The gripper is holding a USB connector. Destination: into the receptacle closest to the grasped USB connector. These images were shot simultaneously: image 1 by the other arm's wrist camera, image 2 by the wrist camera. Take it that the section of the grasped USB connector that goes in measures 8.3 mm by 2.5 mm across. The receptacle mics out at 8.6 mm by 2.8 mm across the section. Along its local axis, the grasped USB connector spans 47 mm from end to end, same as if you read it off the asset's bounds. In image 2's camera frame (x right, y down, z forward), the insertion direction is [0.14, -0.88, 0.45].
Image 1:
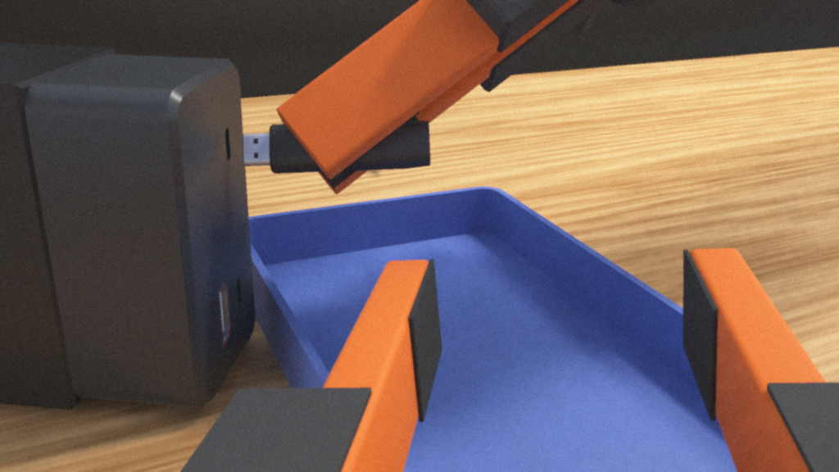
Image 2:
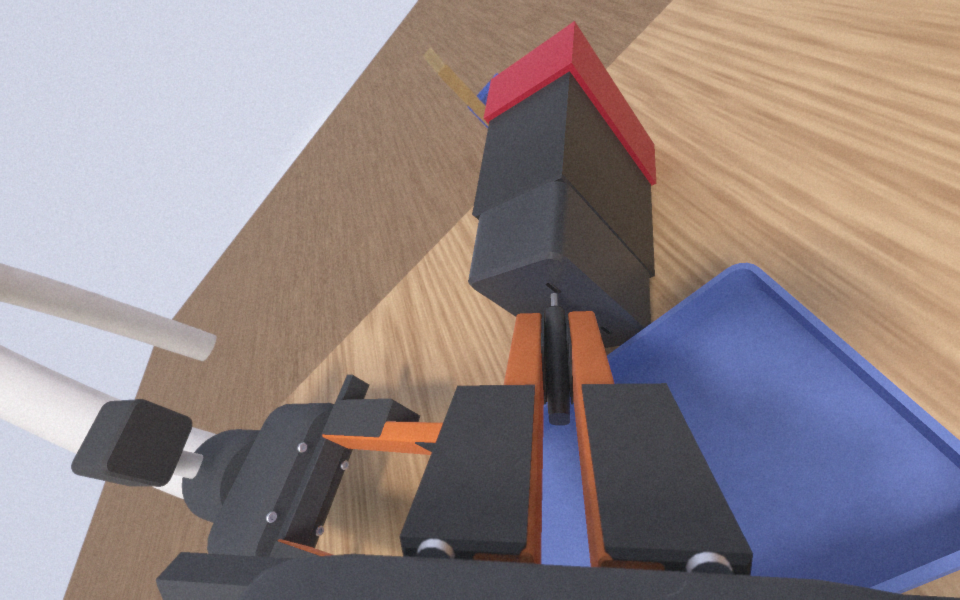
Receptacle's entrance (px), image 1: (227,144)
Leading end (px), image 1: (243,150)
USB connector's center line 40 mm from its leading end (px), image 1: (402,144)
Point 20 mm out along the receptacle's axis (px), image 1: (305,148)
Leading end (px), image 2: (554,299)
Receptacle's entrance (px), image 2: (553,288)
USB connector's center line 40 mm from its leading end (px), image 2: (558,399)
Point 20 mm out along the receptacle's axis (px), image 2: (550,336)
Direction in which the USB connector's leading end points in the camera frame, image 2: [0.06, -0.82, 0.57]
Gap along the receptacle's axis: 4.1 mm
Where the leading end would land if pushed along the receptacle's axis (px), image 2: (554,289)
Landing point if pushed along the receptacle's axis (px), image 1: (227,149)
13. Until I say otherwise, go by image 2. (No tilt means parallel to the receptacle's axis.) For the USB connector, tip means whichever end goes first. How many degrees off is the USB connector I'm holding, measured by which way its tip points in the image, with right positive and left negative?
-5°
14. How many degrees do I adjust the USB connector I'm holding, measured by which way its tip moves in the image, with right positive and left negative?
5°
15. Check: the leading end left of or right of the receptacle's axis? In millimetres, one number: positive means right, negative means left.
0.5
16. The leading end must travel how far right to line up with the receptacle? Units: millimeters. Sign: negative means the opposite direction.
-0.5
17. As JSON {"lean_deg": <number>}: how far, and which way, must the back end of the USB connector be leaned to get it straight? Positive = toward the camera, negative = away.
{"lean_deg": -7}
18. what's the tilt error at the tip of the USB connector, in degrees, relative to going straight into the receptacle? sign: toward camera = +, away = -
-7°
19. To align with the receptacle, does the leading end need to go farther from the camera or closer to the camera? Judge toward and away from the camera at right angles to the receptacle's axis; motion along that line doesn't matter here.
Closer
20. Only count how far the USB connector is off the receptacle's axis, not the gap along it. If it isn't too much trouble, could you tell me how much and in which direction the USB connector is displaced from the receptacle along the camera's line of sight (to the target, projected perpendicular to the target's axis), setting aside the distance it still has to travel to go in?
1.1 mm away from the camera
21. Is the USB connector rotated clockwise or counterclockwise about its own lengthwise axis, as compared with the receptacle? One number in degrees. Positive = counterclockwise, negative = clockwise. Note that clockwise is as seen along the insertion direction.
-32
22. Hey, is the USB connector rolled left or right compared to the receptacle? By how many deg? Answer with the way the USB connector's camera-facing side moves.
Right, 32°
